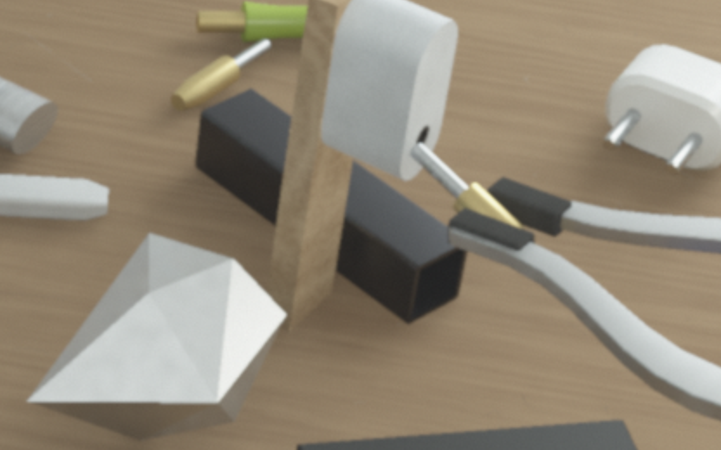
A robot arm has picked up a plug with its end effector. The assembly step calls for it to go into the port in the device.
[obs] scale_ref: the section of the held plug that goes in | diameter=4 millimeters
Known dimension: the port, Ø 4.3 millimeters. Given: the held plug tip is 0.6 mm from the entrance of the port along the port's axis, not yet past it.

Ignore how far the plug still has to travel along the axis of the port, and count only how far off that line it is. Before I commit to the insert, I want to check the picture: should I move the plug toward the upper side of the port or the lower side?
Move it toward the upper side in the picture.
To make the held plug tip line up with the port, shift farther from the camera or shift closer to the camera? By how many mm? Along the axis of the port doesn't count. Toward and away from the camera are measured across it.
4 mm farther
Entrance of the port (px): (422, 137)
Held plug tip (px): (414, 148)
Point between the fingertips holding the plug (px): (474, 209)
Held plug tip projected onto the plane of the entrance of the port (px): (412, 147)
